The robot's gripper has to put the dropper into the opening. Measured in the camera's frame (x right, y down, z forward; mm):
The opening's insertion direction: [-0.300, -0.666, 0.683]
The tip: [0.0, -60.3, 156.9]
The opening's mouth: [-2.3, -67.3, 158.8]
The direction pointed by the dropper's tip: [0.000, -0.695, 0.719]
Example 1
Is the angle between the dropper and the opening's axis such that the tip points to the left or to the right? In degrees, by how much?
right, 17 degrees
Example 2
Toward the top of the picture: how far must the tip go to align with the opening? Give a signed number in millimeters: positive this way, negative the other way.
3.7
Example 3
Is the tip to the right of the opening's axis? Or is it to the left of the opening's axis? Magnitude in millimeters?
right, 0.3 mm
